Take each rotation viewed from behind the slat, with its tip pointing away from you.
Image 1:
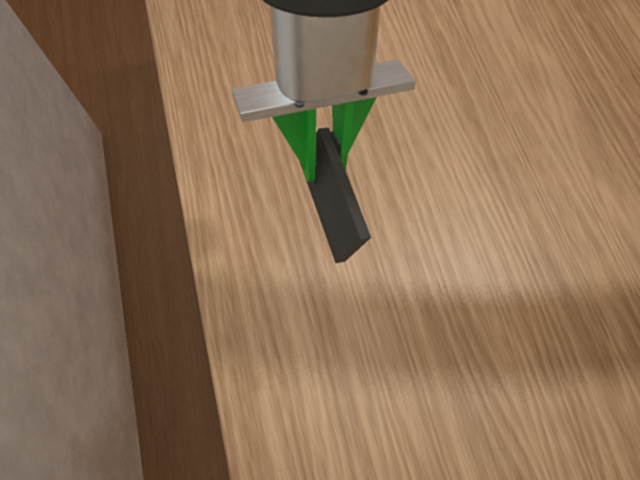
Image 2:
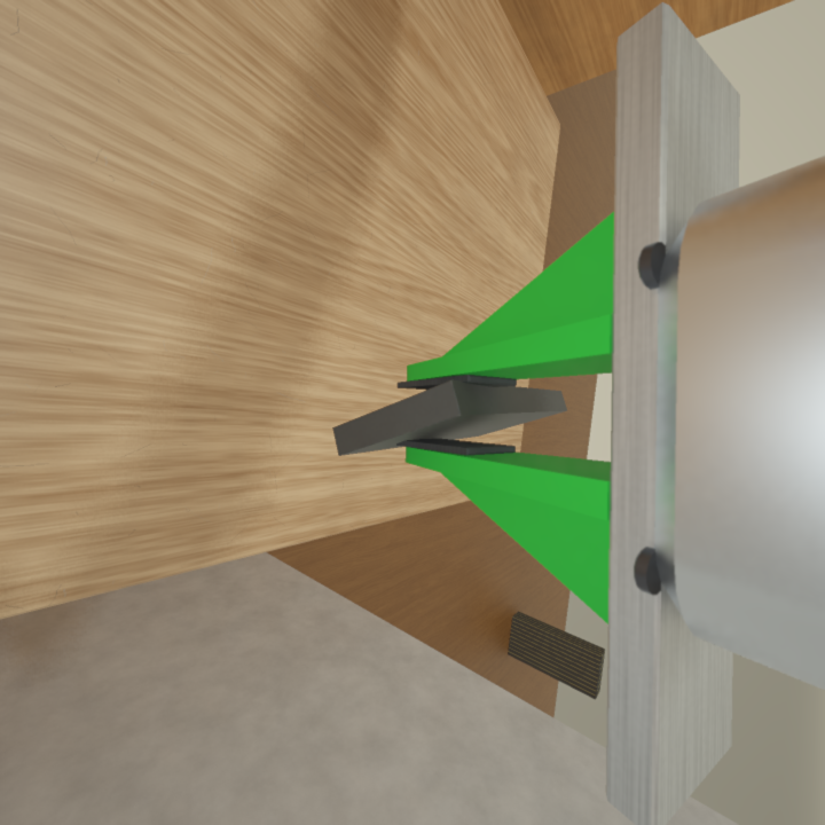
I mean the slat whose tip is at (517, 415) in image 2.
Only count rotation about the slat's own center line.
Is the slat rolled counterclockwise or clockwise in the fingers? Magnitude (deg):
Counterclockwise, 17°
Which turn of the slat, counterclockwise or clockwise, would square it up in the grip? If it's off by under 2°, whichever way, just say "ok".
Clockwise
